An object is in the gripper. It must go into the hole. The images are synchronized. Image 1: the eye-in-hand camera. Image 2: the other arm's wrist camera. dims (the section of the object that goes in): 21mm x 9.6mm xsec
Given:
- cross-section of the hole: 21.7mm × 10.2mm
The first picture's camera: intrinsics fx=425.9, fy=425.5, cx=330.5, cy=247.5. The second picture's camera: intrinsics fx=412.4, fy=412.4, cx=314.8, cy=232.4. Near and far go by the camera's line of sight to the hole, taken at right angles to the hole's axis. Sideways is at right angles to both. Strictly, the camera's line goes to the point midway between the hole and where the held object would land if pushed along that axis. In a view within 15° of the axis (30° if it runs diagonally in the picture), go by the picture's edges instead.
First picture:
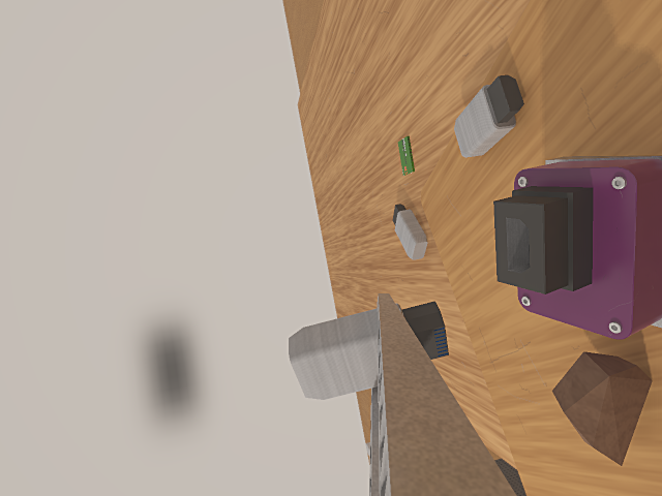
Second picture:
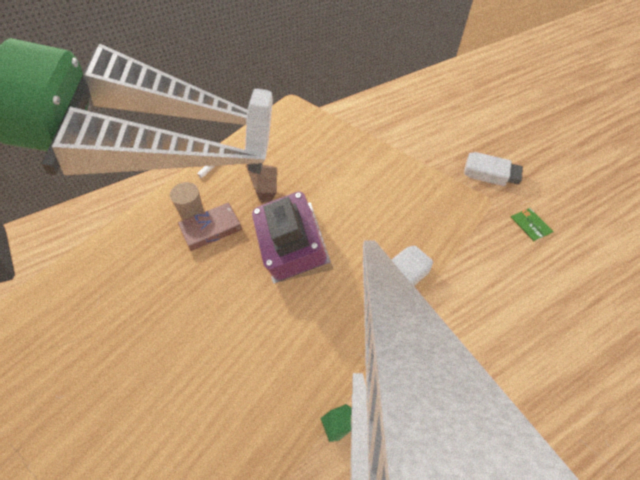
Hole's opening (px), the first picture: [517, 246]
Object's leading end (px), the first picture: [442, 331]
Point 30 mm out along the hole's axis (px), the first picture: [459, 264]
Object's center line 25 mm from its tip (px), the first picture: [374, 348]
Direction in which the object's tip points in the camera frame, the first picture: [0.97, -0.26, -0.04]
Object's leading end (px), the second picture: [255, 165]
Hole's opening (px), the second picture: [280, 217]
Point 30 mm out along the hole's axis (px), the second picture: [267, 195]
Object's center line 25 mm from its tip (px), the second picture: [258, 135]
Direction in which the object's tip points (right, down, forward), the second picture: [-0.16, 0.71, 0.69]
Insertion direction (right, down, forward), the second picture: [0.25, 0.51, 0.83]
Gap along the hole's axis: 0.0404 m
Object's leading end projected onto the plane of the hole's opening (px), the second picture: [273, 196]
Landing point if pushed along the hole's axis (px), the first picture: [520, 300]
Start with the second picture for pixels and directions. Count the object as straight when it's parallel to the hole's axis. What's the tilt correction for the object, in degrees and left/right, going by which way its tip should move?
28° right
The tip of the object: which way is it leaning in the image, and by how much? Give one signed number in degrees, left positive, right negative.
28°
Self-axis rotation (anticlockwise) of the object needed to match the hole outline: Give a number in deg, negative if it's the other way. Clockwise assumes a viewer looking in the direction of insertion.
17
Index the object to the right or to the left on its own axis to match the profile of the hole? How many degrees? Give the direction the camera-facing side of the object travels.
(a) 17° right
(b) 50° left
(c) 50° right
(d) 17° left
a
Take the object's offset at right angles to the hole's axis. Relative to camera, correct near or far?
Near
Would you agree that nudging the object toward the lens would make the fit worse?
No
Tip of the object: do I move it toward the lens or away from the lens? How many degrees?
Away from the lens, 2°
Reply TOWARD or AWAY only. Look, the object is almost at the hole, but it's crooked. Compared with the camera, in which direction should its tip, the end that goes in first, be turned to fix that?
AWAY
